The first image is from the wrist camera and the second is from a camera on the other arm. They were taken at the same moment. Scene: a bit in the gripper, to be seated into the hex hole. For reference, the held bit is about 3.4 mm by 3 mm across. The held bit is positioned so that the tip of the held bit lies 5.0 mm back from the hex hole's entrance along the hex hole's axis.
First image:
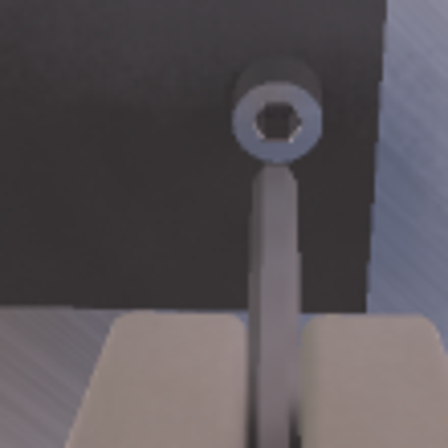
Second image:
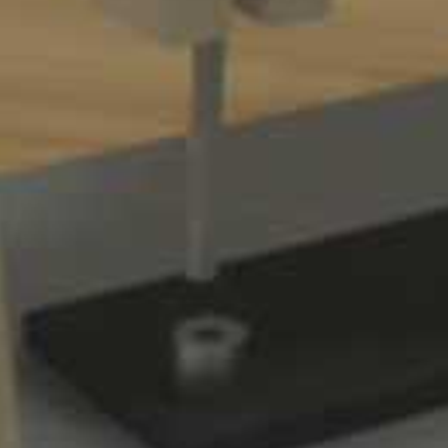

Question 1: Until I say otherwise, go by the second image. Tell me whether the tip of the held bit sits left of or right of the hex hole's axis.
left
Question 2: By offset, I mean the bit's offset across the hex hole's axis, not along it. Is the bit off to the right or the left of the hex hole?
It's off to the left.
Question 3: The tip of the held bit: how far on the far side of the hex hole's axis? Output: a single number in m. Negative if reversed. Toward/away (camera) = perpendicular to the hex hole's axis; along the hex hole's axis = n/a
+0.0022
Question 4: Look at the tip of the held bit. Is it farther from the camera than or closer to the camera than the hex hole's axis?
farther
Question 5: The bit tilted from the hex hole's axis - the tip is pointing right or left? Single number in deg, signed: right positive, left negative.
0
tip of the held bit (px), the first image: (274, 180)
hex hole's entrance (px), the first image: (277, 123)
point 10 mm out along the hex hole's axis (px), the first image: (277, 185)
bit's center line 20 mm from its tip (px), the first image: (273, 334)
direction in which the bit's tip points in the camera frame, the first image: [0.00, -0.49, 0.87]
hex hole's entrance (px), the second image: (210, 332)
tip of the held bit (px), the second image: (200, 275)
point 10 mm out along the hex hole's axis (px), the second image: (213, 238)
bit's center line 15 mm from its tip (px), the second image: (206, 134)
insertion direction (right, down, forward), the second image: [-0.07, 0.96, 0.26]
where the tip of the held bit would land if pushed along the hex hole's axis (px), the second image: (198, 322)
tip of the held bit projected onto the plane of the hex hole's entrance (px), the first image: (274, 149)
